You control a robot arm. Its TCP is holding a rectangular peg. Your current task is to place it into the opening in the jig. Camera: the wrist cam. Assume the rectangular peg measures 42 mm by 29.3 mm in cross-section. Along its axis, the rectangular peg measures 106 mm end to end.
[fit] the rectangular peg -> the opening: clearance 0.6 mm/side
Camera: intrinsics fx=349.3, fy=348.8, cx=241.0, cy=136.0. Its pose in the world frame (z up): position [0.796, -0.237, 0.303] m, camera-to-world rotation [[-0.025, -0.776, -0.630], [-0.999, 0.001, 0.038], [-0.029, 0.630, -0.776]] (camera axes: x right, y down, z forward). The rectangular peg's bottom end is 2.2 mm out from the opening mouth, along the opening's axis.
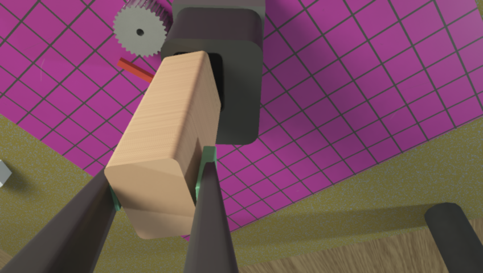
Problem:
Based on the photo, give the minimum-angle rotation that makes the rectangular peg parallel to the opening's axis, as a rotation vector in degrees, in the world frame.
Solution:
[0, -4, 0]

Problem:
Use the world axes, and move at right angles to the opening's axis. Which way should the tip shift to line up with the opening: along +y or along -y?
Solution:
-y

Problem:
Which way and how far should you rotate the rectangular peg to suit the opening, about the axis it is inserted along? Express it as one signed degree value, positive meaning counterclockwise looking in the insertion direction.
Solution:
-12°

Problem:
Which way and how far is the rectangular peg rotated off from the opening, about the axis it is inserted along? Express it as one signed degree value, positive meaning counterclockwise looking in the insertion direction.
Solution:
+12°

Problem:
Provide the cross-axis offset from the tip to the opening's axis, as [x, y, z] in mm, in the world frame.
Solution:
[-1.1, -4.1, 0.0]

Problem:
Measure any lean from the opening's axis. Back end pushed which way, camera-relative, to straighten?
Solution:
Away from the camera.

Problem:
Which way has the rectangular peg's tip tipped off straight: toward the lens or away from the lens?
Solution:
Away from the lens, by 4°.

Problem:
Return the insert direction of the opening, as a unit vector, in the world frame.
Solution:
[0.00, 0.00, -1.00]

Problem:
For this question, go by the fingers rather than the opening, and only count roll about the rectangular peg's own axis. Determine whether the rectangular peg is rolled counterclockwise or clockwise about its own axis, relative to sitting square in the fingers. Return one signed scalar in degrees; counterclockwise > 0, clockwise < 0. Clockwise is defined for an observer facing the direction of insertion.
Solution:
12

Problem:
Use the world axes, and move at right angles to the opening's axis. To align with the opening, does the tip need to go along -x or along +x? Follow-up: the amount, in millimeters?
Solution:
1 mm -x

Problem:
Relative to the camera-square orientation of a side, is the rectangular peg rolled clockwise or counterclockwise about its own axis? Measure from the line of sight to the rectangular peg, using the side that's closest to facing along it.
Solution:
Counterclockwise
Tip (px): (192, 84)
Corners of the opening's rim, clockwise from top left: (173, 53), (222, 54), (223, 111), (179, 110)
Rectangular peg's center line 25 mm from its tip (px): (187, 103)
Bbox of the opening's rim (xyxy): [173, 53, 223, 111]
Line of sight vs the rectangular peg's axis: 28 deg
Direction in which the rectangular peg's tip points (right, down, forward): [0.02, -0.57, 0.82]
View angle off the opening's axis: 32 deg
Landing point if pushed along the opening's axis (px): (193, 82)
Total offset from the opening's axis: 4 mm
